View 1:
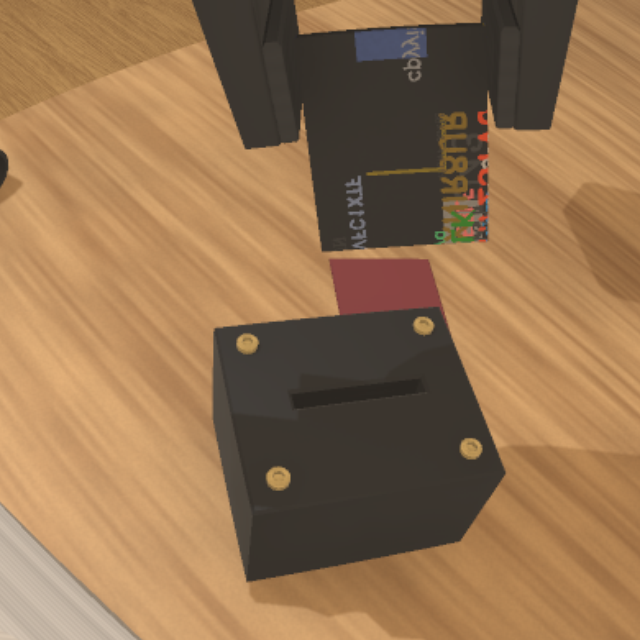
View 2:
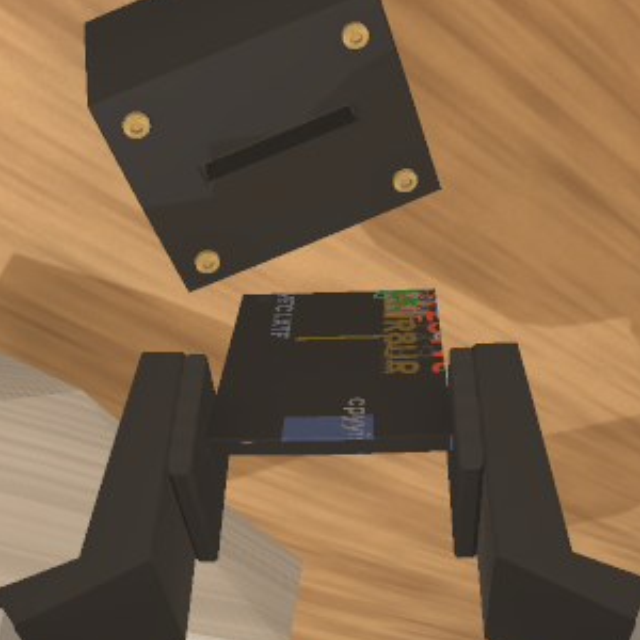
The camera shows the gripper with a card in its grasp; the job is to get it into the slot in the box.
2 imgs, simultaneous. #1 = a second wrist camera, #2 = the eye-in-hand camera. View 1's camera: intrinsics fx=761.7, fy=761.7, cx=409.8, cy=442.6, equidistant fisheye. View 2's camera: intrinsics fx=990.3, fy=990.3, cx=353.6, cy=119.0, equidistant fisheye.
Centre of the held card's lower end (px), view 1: (404, 243)
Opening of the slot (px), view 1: (360, 391)
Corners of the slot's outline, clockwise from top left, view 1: (291, 392), (421, 376), (426, 390), (295, 407)
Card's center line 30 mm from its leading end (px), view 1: (391, 42)
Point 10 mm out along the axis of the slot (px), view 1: (370, 358)
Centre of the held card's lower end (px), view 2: (338, 298)
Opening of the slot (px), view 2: (280, 145)
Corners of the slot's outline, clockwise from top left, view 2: (201, 167), (352, 106), (358, 122), (209, 183)
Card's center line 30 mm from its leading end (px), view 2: (329, 435)
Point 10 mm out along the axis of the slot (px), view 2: (293, 180)
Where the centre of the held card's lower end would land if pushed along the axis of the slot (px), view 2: (280, 145)
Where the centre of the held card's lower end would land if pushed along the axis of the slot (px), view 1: (360, 390)
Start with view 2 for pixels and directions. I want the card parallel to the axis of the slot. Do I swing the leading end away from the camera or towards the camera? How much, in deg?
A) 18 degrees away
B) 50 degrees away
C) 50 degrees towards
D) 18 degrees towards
D
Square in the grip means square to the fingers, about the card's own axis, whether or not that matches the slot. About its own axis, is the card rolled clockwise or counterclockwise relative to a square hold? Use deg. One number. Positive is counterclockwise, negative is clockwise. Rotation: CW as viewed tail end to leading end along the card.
0
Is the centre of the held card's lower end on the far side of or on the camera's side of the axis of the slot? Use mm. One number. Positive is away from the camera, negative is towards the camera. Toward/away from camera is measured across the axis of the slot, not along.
-0.1
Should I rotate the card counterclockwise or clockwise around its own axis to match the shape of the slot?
Counterclockwise
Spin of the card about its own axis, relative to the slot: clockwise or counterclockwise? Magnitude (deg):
Clockwise, 16 degrees
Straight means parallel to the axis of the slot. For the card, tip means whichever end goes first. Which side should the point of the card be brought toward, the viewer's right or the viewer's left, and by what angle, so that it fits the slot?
The viewer's left, 11°
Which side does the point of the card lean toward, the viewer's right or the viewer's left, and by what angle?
The viewer's right, 11°
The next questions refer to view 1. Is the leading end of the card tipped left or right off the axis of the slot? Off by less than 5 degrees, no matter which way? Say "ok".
Right
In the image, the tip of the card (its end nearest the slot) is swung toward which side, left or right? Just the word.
right
